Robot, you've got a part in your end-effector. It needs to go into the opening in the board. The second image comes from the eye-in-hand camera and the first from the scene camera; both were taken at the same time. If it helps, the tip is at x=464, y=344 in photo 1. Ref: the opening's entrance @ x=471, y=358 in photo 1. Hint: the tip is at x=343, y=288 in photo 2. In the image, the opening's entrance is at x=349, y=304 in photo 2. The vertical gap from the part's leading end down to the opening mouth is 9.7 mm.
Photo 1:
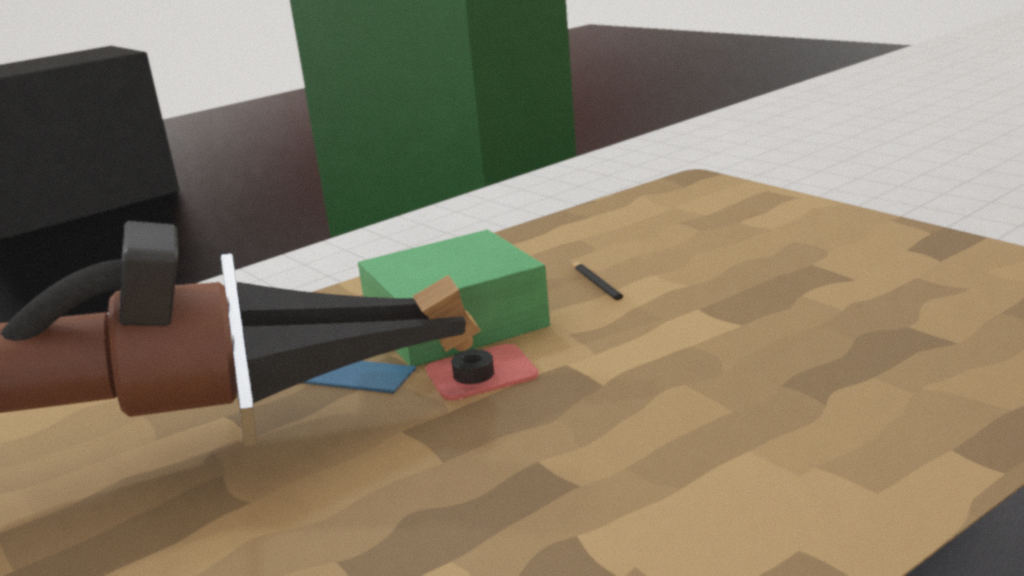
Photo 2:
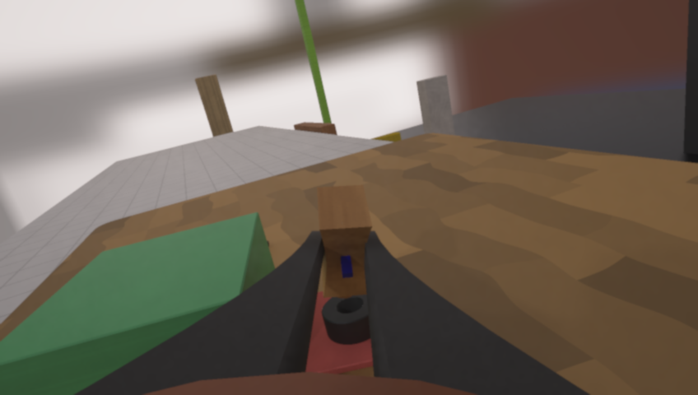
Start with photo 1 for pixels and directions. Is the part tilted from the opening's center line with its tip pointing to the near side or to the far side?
Far side
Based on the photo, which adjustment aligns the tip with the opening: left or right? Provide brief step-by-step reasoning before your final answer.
Tip at x=464, y=344, opening at x=471, y=358
Gap along the axis ≈ 9.7 mm
Pushed straight in, it lands at x=466, y=359
Its miss has a component of 5.6 px left
Scale that way ≈ 1.76 px/mm
Offset = 5.6 / 1.76 = 3.2 mm
So: Right
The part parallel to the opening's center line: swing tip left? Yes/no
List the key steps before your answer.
Tip at x=464, y=344
30 mm back along its center line: x=443, y=307
If it were straight, that would be at x=458, y=295
The difference has a component of 16.1 px left
At about 1.83 px/mm, that's 16.1 / 1.83 = 8.8 mm
Its rear end leans asin(8.8 / 30) = 17° that way, so its tip points right
So: Yes
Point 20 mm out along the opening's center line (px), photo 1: x=468, y=326
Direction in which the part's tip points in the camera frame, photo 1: [0.35, 0.71, 0.62]
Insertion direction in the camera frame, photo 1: [0.09, 0.92, 0.39]
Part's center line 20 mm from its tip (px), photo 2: x=343, y=251
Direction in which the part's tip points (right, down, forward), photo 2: [0.00, 0.80, 0.60]
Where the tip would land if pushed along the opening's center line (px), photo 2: x=349, y=309
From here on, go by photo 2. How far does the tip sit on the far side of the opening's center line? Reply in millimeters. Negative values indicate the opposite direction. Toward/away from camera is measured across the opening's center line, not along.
-3.1
